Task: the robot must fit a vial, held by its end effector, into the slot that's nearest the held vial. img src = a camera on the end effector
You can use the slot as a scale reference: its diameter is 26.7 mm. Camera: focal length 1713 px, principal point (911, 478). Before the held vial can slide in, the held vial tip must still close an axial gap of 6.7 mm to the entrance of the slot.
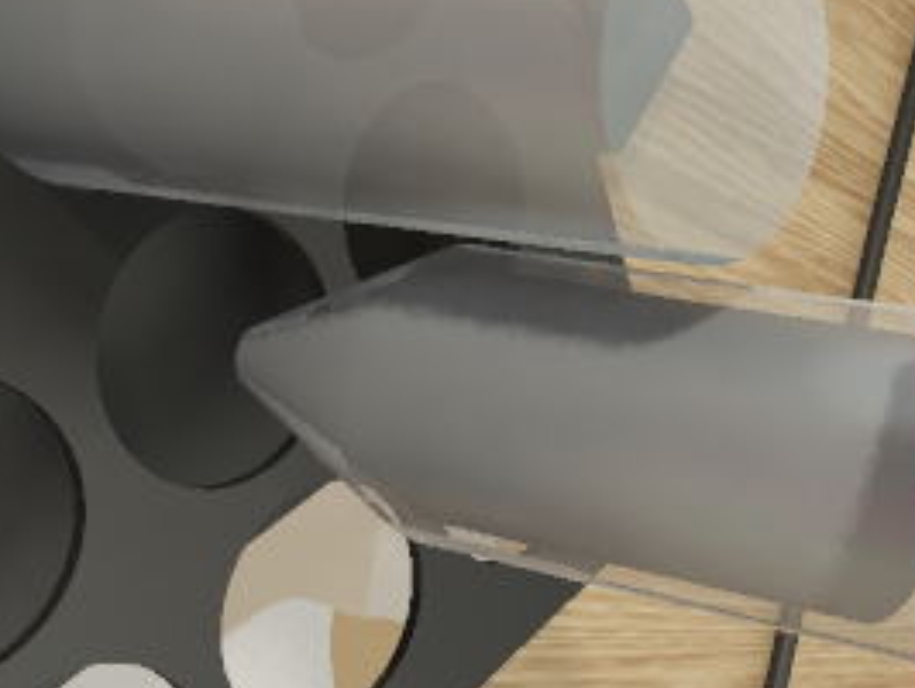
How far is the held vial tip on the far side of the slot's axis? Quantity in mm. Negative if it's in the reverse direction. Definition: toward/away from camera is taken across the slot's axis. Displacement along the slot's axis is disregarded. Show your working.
Tip at (263, 357), slot at (222, 349)
Gap along the axis ≈ 6.7 mm
Pushed straight in, it lands at (213, 348)
Its miss has a component of 9.4 px nearer to the camera
Scale that way ≈ 8.83 px/mm
Offset = 9.4 / 8.83 = 1.1 mm
Answer: -1.1
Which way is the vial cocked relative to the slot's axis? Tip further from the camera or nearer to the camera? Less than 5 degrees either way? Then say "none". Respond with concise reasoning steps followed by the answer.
Tip at (263, 357)
50 mm back along its center line: (721, 446)
If it were straight, that would be at (709, 440)
The difference has a component of 12.9 px further from the camera
At about 7.2 px/mm, that's 12.9 / 7.2 = 1.8 mm
Its tail end leans asin(1.8 / 50) = 2° that way, so its tip points nearer to the camera
Answer: none
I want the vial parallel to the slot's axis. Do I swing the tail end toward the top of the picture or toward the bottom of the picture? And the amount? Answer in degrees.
0 degrees
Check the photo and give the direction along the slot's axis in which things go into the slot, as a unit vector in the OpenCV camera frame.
[-0.87, -0.16, 0.46]
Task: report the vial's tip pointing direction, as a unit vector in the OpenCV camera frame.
[-0.89, -0.17, 0.43]
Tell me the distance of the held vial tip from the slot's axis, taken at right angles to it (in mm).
1.1
